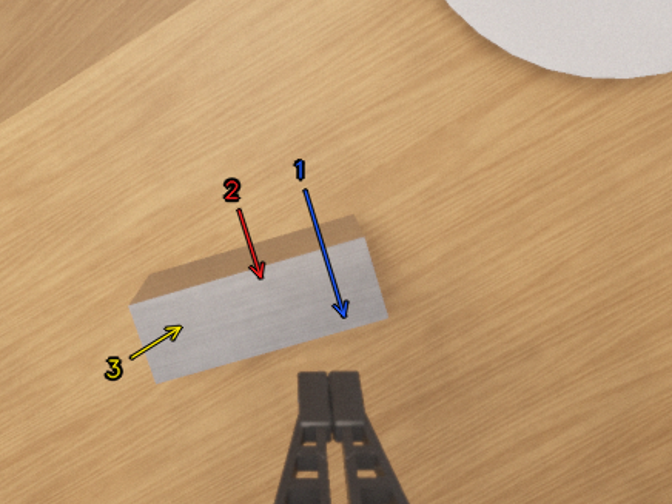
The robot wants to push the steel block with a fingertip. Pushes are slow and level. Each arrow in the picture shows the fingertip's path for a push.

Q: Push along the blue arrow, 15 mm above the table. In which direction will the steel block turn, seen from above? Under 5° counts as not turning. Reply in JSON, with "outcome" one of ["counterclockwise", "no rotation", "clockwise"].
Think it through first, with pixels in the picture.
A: The push goes from (305, 190) to (344, 315).
In the picture, it goes mostly down.
The center of mass is at (260, 294).
The push's line passes right of the center of mass.
Pushing down, right of the center of mass, turns it clockwise.
Answer: {"outcome": "clockwise"}
